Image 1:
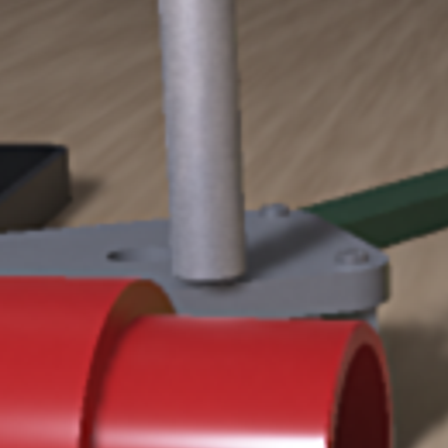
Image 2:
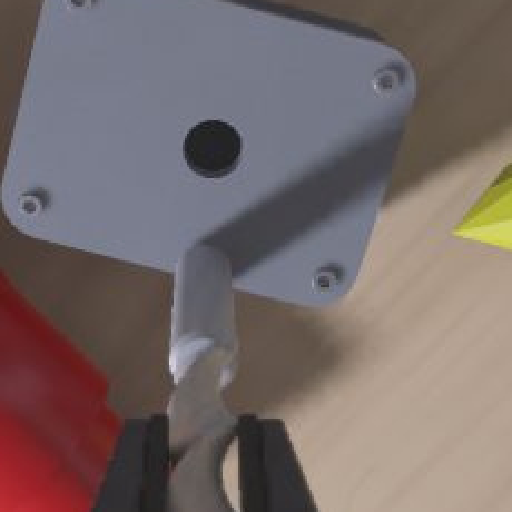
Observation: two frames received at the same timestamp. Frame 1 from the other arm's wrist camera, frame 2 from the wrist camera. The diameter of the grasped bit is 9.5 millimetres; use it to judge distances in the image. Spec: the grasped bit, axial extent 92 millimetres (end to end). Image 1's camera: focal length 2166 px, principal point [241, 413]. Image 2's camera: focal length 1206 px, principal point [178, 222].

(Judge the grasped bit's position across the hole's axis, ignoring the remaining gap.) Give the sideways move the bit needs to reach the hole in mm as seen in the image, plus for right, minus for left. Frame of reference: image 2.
+1.9 mm
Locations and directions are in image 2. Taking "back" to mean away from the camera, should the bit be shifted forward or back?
forward
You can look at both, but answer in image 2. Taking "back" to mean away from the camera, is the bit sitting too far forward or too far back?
too far back
